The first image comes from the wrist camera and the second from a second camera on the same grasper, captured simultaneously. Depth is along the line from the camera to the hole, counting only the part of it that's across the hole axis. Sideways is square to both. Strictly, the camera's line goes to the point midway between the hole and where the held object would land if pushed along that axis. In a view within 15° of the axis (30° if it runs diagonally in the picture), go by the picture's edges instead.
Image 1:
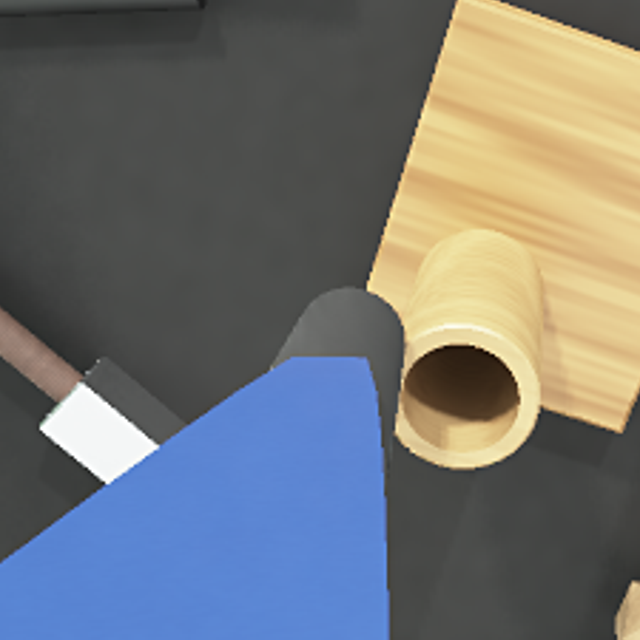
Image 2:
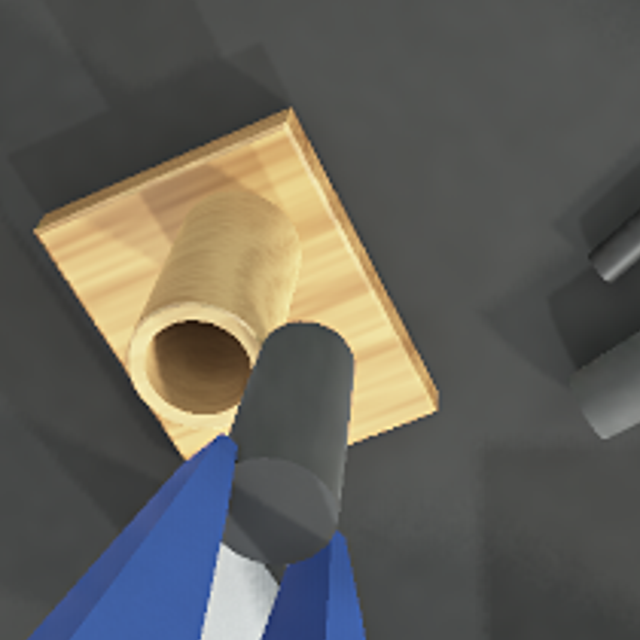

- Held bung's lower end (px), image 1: x=351, y=339
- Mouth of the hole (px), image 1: x=460, y=399
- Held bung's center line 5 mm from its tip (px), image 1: x=346, y=354
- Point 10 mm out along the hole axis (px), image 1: x=454, y=433
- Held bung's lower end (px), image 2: x=307, y=363
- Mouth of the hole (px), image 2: x=198, y=368
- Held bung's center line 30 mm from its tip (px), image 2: x=277, y=488
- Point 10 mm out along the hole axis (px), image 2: x=186, y=404
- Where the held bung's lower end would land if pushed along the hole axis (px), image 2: x=308, y=355
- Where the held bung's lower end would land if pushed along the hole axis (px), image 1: x=354, y=332
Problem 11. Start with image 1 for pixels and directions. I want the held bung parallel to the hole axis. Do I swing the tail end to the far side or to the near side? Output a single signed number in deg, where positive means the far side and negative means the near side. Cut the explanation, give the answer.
1
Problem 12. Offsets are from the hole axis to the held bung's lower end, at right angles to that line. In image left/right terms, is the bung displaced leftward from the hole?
Yes
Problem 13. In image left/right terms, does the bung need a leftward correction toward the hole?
No
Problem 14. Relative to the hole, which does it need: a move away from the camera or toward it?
away
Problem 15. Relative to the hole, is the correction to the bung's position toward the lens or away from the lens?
Away from the lens
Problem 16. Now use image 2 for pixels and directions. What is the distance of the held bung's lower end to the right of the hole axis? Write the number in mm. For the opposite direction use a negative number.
13.7
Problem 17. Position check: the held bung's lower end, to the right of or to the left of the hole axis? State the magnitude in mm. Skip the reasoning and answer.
Right, 13.7 mm
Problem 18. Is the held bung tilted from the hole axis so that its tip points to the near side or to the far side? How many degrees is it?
Near side, 2 degrees
